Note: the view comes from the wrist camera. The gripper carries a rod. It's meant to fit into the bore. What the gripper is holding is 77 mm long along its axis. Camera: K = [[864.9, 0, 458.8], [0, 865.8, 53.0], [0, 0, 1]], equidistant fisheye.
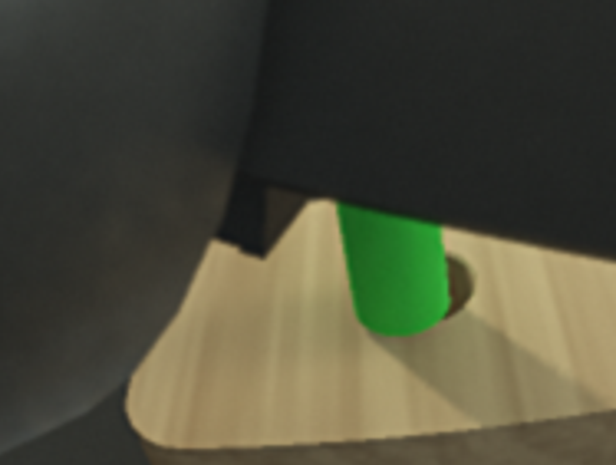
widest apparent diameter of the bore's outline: 111 px
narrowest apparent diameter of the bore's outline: 72 px
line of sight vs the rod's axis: 47 deg
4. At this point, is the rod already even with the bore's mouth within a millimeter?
yes
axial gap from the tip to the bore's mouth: 0.1 mm
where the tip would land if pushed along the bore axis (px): (402, 310)
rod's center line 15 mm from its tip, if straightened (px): (391, 233)
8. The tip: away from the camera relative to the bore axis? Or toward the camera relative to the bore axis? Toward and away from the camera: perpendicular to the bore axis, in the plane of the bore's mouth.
toward
